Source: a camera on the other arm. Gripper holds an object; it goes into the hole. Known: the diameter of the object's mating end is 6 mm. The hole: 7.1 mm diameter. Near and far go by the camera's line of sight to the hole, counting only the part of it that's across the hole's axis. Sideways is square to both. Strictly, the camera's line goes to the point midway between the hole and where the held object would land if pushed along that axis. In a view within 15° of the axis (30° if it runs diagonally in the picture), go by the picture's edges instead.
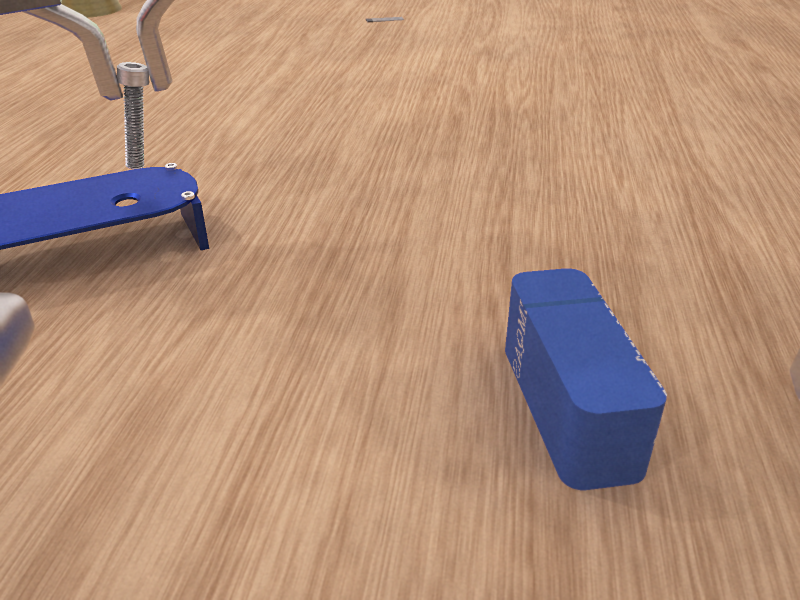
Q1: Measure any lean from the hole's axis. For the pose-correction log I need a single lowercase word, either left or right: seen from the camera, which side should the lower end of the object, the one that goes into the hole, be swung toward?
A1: right
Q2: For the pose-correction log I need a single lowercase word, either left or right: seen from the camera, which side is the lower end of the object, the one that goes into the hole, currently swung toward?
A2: left
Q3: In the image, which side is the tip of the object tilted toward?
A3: Left
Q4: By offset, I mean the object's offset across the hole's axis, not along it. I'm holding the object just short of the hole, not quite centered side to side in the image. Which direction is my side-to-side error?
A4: Rightward.
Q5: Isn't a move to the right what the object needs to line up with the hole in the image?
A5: No
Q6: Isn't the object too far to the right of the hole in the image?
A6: Yes
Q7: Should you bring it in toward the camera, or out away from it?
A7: In toward the camera
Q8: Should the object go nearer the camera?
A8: Yes
